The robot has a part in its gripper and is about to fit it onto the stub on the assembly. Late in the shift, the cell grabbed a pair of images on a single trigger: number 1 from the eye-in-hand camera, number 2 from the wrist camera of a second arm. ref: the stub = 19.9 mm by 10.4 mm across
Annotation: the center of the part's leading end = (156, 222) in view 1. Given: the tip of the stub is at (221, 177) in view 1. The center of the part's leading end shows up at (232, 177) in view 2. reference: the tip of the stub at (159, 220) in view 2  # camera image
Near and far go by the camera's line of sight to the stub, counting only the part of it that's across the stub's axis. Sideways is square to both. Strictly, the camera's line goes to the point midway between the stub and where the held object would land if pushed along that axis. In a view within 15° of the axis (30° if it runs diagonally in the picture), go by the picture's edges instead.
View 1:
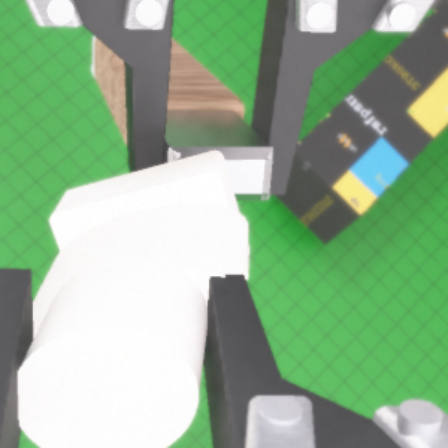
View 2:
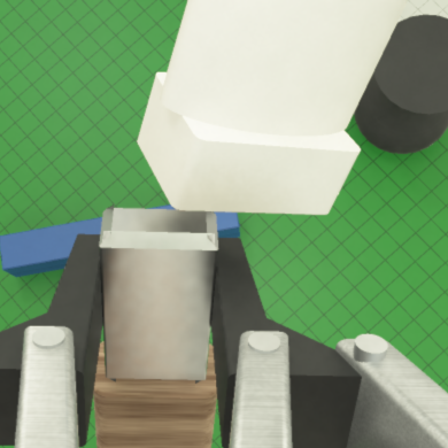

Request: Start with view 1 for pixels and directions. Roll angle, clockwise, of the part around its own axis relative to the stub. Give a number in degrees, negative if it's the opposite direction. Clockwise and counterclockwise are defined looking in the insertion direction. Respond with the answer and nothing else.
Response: -19
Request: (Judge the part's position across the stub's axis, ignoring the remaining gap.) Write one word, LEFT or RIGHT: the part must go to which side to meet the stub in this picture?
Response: RIGHT
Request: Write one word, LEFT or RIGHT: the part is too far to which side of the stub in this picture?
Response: LEFT
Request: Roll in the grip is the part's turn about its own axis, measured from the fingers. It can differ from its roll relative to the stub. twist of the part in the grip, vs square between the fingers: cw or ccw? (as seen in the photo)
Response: ccw
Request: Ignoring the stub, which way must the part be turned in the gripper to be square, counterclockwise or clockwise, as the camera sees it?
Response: It must be turned clockwise in the gripper.
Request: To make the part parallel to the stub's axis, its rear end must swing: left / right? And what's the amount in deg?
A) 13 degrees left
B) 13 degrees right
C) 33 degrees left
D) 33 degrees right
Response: B
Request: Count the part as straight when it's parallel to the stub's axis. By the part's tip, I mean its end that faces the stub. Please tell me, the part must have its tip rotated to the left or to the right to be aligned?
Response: To the left.
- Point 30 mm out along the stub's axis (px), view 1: (260, 228)
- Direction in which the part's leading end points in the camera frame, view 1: [0.13, -0.45, 0.88]
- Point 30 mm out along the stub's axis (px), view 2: (163, 51)
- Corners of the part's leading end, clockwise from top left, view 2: (134, 139), (280, 150), (331, 216), (173, 211)
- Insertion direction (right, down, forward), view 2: [-0.03, 0.74, 0.68]
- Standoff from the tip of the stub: 4.1 mm
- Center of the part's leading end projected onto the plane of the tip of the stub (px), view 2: (230, 196)
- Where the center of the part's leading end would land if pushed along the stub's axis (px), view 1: (153, 215)
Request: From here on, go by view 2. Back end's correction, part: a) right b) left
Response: b
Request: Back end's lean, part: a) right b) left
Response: a
